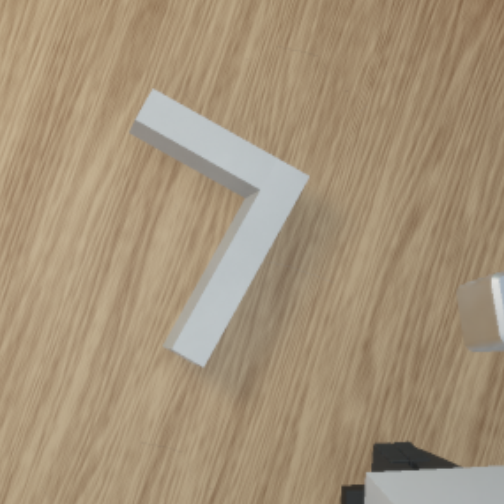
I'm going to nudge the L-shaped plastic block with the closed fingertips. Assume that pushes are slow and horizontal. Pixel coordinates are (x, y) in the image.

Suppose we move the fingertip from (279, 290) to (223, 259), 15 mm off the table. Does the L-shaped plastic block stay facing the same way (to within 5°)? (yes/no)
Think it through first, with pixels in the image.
In the image, it goes mostly left.
The center of mass is at (220, 216).
The push's line passes below the center of mass.
Pushing left, below the center of mass, turns it clockwise.
Answer: no
